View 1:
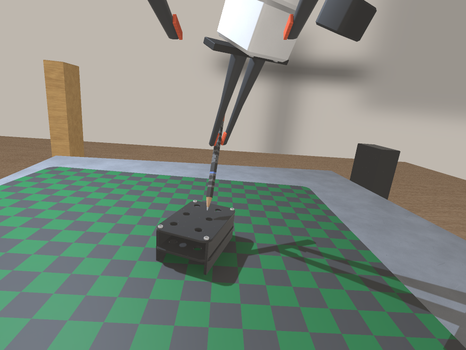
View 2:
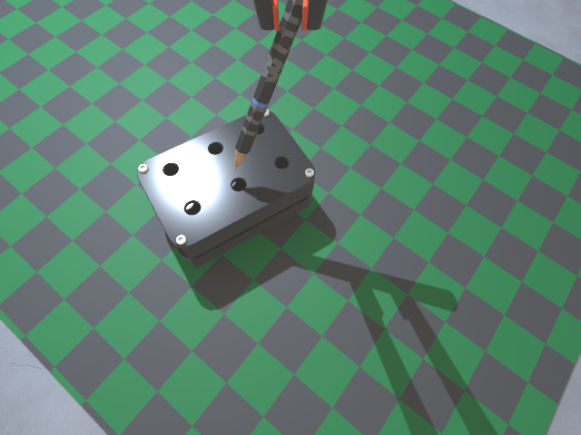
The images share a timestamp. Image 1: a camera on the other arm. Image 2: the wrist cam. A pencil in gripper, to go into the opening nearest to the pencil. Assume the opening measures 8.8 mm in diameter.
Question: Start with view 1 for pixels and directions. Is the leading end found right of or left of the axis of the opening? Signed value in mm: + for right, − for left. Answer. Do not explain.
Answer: -3.3

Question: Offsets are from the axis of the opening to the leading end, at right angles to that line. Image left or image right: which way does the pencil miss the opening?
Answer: Image left

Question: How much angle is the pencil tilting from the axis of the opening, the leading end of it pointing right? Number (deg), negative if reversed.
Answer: -4

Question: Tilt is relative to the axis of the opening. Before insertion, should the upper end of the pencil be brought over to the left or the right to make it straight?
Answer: left

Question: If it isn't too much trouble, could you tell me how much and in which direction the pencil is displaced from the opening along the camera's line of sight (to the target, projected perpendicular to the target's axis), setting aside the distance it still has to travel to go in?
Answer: 1.4 mm away from the camera

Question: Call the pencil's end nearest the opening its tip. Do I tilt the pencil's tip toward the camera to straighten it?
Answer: No.

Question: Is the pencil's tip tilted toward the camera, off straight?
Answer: Yes.
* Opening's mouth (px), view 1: (209, 219)
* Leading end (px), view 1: (207, 210)
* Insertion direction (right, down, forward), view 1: [-0.09, 0.96, 0.27]
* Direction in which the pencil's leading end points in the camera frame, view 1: [-0.13, 0.96, -0.24]
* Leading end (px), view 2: (234, 170)
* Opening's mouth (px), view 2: (238, 184)
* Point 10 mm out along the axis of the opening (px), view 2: (237, 175)
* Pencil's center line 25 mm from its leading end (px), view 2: (247, 135)
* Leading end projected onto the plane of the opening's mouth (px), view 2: (236, 179)
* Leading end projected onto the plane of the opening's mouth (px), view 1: (206, 218)
